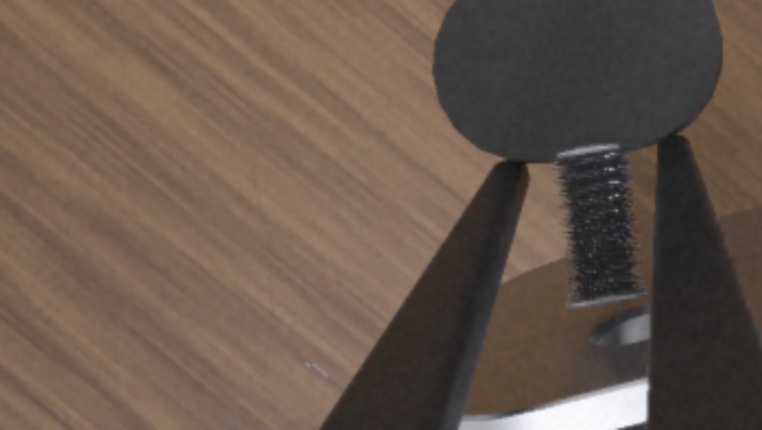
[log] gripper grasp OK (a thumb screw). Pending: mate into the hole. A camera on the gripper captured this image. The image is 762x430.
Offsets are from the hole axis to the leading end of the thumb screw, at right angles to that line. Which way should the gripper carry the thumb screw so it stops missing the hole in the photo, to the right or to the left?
It should carry it to the right.
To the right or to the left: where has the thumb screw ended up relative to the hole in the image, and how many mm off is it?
To the left, 3.1 mm
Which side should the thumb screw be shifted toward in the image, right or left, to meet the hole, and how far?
Right, 3.1 mm
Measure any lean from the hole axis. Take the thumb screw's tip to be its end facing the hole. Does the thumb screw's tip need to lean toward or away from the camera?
It needs to lean away from the camera.
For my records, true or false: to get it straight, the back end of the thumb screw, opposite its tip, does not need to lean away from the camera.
True
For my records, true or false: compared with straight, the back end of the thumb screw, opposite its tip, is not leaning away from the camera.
False
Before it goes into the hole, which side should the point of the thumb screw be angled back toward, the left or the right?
It should be angled back toward the right.
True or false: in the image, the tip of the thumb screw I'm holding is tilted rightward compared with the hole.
False
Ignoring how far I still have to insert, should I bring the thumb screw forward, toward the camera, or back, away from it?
I should bring it forward.
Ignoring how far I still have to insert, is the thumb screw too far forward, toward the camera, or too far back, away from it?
It's too far back.
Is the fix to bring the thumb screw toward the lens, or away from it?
Toward the lens, 5.0 mm.
